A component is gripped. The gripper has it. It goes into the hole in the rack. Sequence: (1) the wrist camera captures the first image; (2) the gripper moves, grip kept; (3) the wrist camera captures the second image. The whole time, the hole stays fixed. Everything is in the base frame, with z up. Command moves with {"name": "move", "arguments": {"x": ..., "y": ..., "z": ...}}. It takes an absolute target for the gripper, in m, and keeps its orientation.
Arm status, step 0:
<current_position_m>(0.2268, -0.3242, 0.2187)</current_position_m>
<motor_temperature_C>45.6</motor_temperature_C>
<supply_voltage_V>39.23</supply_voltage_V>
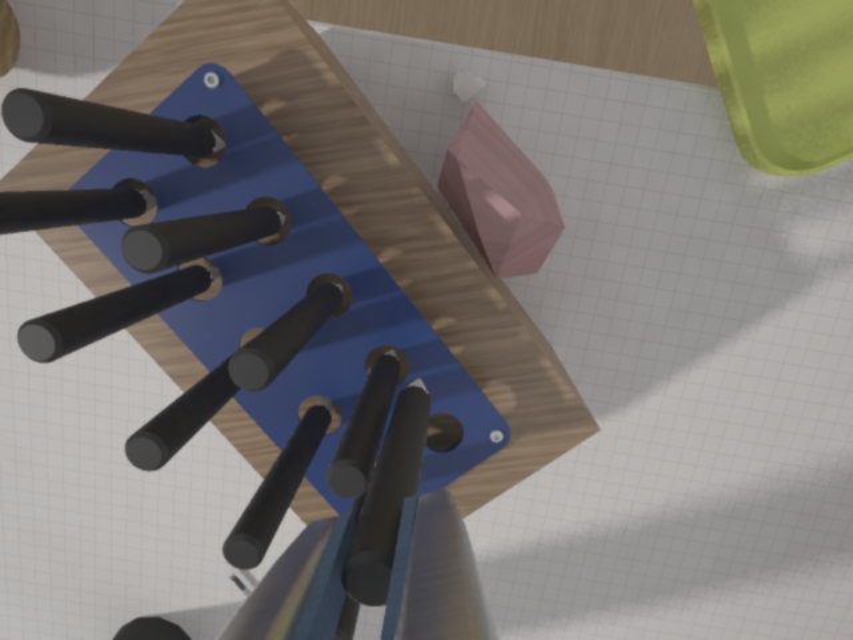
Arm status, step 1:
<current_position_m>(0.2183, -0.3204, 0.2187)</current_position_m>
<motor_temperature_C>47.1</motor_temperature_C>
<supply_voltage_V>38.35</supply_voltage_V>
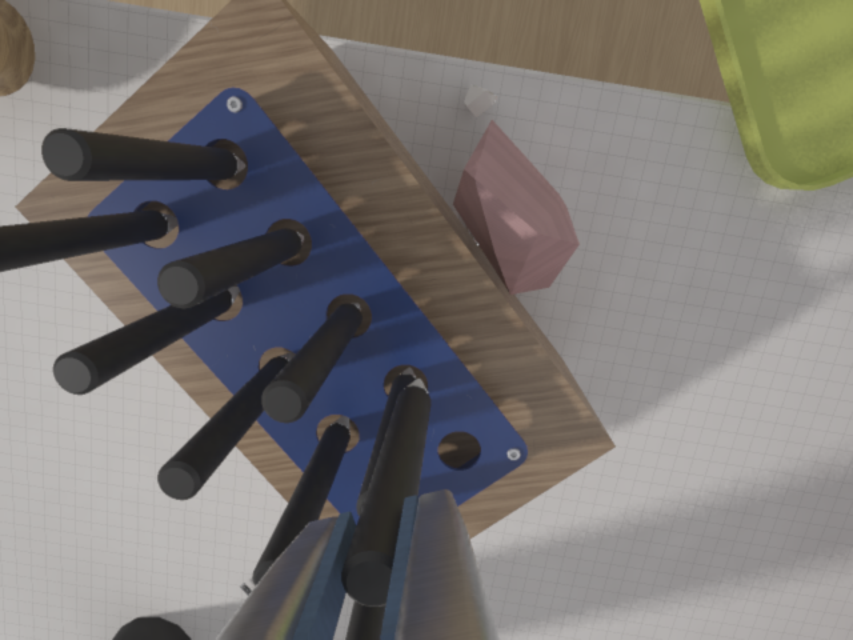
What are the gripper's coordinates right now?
(0.2183, -0.3204, 0.2187)
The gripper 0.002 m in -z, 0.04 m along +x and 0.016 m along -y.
{"name": "move", "arguments": {"x": 0.2583, "y": -0.3364, "z": 0.2167}}
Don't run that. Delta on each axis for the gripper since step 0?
(-0.0085, 0.0038, 0.0000)
